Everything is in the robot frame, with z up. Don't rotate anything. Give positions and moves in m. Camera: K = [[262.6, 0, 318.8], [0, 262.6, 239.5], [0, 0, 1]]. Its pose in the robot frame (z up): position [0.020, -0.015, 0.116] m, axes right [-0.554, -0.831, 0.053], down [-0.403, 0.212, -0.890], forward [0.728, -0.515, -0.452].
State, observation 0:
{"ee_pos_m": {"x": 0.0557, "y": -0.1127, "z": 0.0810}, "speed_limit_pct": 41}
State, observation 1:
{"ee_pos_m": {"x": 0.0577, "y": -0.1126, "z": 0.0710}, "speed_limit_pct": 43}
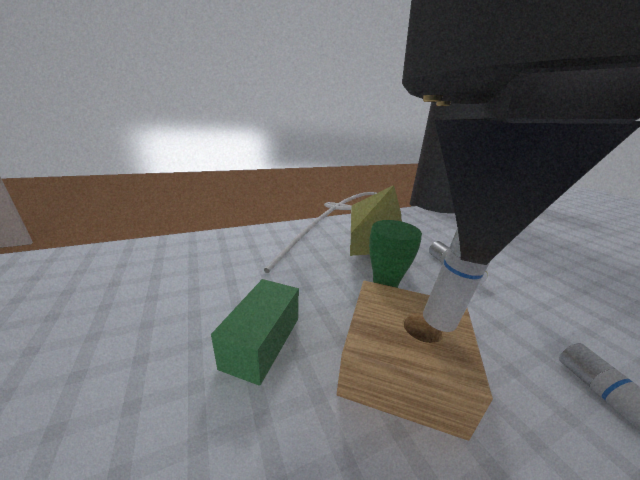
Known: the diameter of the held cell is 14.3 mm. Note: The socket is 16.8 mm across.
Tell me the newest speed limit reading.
43%
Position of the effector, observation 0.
{"x": 0.0557, "y": -0.1127, "z": 0.0810}
